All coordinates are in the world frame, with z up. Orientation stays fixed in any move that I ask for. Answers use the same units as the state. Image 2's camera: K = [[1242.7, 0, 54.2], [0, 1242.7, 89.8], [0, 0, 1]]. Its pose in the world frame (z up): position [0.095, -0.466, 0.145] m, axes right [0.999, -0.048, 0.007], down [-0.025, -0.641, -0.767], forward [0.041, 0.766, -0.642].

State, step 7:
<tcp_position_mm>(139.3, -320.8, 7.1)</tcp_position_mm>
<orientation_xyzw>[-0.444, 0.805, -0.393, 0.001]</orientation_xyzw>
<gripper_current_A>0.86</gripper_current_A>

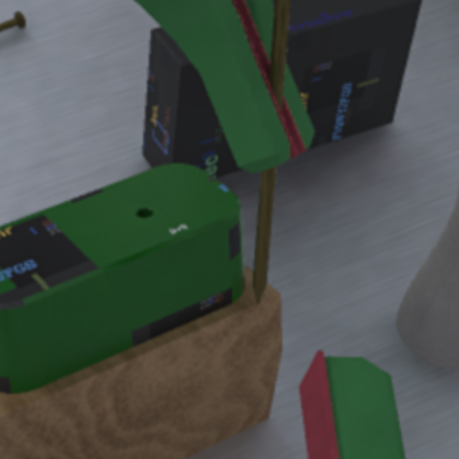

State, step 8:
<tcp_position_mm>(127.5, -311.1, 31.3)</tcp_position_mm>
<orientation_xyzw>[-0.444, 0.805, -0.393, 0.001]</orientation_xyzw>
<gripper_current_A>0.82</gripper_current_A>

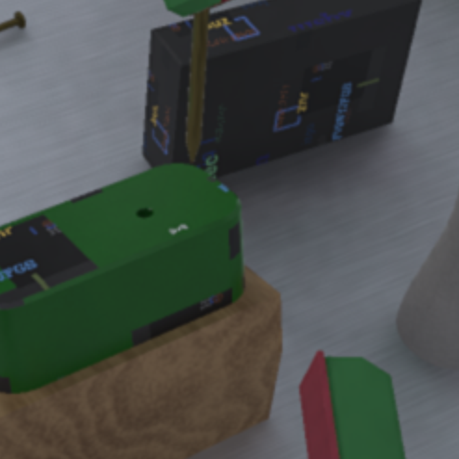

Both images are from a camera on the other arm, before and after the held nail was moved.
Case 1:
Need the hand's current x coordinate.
127.5
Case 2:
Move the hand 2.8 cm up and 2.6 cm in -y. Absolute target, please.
(127.5, -337.1, 59.3)
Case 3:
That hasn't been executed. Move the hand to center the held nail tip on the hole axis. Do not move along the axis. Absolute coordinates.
(121.0, -283.7, 24.3)
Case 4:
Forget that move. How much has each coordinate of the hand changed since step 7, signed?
(-11.8, 9.7, 24.2)
